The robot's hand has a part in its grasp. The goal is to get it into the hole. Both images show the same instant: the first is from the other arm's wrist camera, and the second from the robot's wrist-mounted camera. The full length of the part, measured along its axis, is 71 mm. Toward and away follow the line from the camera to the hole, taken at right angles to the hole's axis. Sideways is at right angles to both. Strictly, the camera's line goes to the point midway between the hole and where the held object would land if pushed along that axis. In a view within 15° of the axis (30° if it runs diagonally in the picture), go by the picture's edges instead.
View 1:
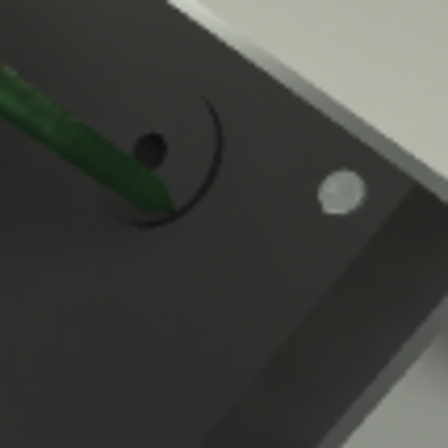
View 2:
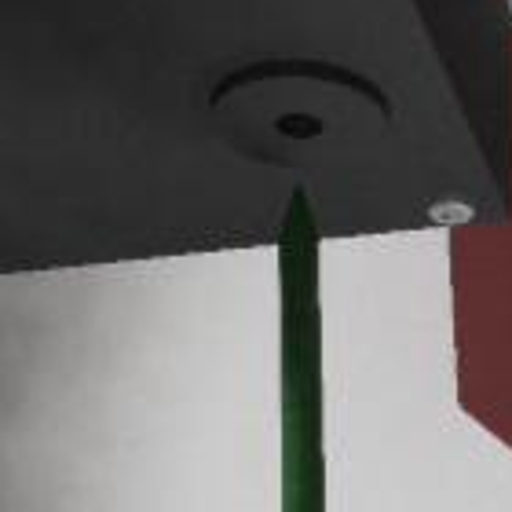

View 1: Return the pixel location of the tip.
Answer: [173, 210]
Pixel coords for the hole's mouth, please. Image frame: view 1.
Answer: [148, 152]
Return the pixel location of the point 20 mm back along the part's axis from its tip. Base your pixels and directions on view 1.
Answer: [90, 152]
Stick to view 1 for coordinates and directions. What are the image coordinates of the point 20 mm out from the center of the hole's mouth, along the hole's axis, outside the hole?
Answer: [56, 100]
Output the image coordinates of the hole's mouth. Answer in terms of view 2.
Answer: [299, 126]
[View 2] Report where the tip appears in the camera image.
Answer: [297, 185]
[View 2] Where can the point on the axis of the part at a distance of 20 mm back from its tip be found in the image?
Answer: [301, 370]
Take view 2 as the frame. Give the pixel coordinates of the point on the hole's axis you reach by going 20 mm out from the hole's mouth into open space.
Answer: [287, 320]
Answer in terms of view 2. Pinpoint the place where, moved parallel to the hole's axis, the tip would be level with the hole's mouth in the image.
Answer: [298, 171]
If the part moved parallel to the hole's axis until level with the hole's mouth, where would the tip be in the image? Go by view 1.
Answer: [179, 213]
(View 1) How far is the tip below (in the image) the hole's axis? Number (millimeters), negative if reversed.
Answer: 4.4
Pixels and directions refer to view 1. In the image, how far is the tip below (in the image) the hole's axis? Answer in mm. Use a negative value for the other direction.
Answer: 4.4
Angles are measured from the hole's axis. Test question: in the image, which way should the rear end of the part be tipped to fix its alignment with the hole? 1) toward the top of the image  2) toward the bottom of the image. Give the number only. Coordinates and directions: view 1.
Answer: 2
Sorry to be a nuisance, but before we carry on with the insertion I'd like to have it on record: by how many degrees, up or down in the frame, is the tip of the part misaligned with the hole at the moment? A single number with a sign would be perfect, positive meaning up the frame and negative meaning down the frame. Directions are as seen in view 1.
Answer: -4°
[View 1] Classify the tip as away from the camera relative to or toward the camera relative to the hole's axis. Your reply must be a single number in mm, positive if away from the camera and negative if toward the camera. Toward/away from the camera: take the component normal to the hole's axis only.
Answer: -7.8
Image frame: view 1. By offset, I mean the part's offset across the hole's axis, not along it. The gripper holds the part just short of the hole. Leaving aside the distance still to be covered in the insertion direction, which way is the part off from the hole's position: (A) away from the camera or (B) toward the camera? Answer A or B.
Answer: B
